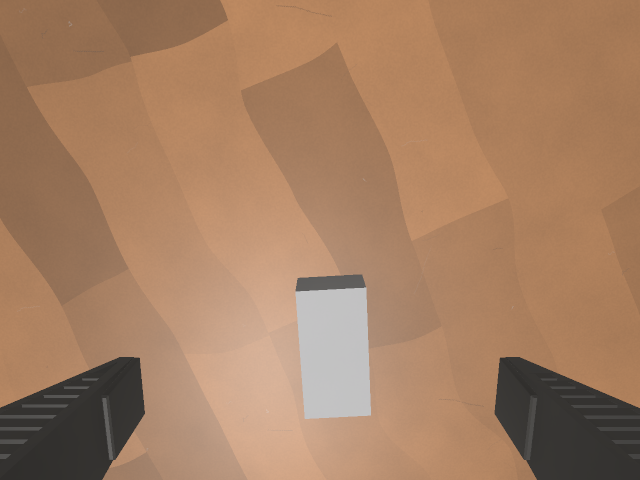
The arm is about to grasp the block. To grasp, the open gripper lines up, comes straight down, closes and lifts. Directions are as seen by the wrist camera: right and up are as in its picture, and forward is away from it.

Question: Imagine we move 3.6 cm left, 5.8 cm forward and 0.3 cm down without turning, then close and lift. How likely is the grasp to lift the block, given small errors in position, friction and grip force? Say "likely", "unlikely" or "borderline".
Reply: unlikely

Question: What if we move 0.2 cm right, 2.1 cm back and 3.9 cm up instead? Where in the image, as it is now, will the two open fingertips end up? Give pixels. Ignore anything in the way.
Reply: [113, 239] and [540, 239]

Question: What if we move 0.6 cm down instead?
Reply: [142, 406] and [496, 406]
